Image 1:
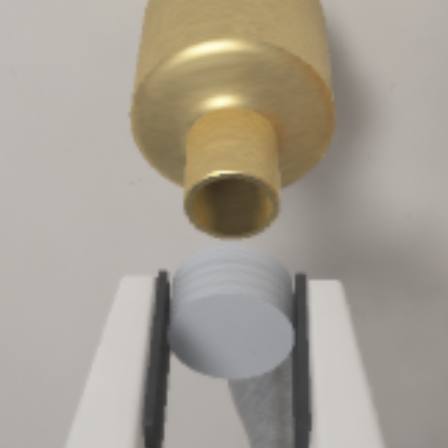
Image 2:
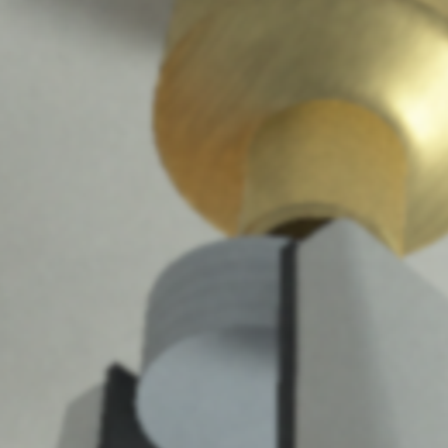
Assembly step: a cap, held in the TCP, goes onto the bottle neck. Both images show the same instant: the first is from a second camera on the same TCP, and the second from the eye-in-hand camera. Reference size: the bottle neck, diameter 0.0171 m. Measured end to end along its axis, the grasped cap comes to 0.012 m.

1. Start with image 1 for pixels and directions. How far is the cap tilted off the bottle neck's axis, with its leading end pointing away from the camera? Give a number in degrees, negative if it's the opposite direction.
4

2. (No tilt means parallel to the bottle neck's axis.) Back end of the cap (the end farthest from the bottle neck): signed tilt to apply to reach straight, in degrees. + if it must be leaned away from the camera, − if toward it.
4°

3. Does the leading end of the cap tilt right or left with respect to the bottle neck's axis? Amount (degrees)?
1° right

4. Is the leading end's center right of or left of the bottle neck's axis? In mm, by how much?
0 mm

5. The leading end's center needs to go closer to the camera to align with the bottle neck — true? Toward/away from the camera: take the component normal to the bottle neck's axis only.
yes

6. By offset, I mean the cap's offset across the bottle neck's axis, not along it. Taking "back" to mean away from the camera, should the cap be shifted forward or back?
forward
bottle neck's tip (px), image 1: x=231, y=207
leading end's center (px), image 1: x=232, y=288
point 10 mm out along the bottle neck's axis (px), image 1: x=231, y=249
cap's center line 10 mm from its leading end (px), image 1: x=230, y=331
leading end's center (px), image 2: x=256, y=315
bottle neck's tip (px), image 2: x=317, y=269
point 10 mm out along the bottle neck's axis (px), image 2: x=311, y=338
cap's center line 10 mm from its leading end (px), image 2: x=254, y=394
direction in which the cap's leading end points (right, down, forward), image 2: [0.00, -0.69, 0.72]
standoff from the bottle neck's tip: 13 mm
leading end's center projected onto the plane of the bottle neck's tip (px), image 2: x=267, y=229
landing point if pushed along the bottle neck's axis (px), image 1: x=232, y=235

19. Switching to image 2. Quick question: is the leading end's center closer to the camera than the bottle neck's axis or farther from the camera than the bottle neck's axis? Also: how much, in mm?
5 mm closer

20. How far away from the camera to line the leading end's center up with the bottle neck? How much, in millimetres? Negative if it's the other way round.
5
